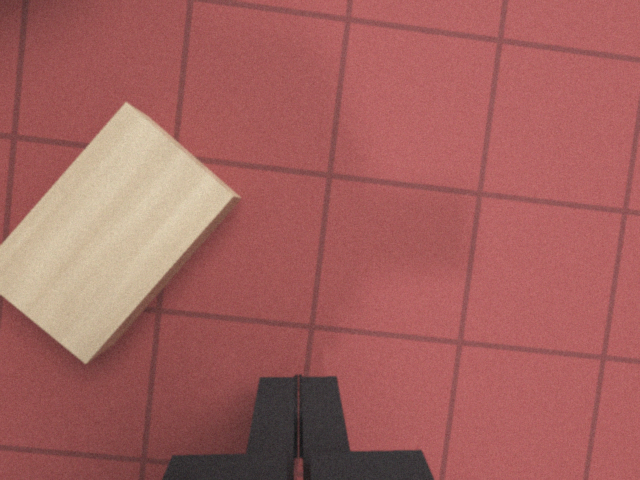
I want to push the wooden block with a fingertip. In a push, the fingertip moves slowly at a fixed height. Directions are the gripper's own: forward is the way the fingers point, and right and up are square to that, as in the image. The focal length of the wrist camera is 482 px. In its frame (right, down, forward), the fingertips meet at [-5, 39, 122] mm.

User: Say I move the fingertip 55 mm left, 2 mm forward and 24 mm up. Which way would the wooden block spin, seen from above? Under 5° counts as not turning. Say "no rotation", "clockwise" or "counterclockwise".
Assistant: clockwise
